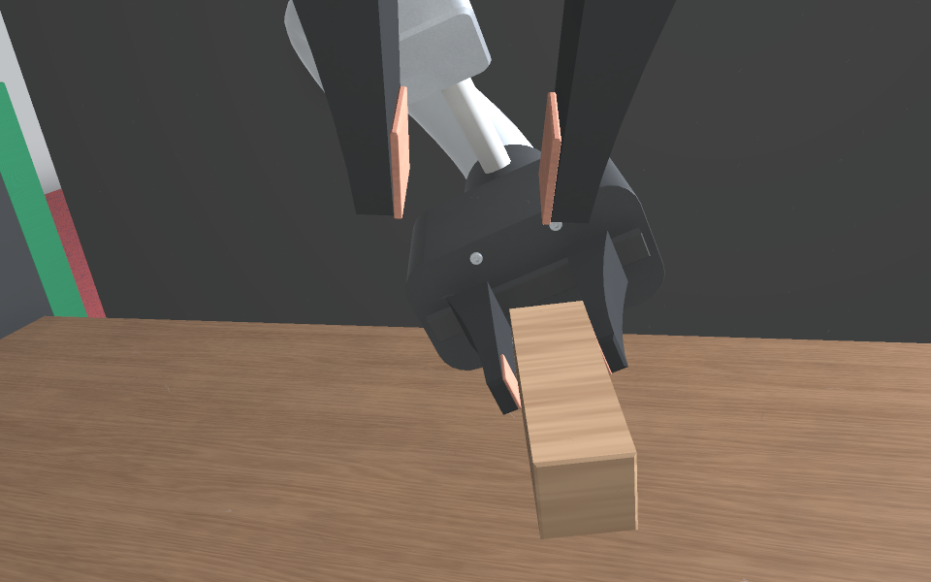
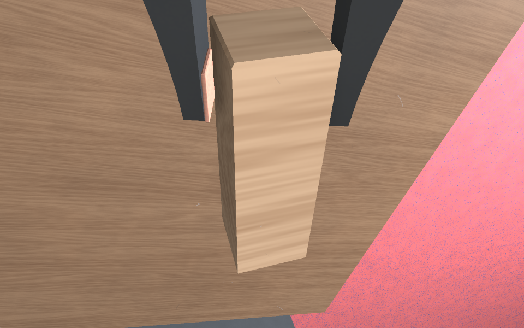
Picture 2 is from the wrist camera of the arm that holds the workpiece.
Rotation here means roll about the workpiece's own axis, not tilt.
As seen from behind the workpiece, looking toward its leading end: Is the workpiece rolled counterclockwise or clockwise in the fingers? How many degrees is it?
counterclockwise, 18 degrees

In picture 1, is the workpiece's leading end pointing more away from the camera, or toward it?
toward

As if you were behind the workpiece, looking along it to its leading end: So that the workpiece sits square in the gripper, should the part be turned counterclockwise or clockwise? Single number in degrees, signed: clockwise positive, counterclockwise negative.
18

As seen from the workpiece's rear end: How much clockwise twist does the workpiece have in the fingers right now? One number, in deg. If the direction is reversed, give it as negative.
-18
